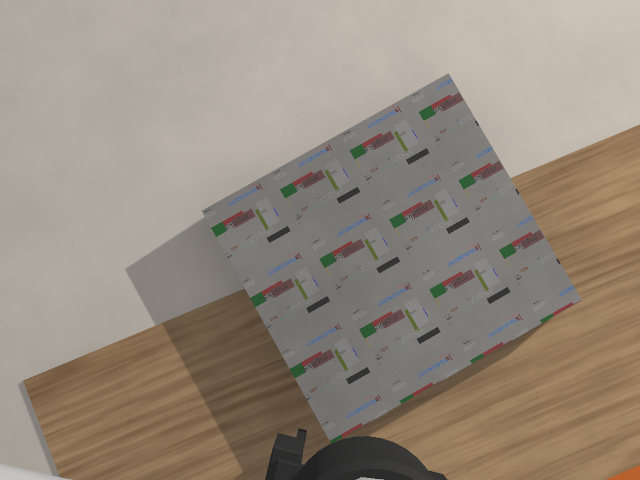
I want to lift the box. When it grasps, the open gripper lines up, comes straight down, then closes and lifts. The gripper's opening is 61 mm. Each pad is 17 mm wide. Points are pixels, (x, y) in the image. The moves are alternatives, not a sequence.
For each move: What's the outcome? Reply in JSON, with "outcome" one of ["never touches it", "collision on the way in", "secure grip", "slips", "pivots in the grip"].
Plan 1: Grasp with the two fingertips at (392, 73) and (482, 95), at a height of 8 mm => {"outcome": "slips"}
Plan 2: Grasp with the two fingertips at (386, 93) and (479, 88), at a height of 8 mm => {"outcome": "slips"}
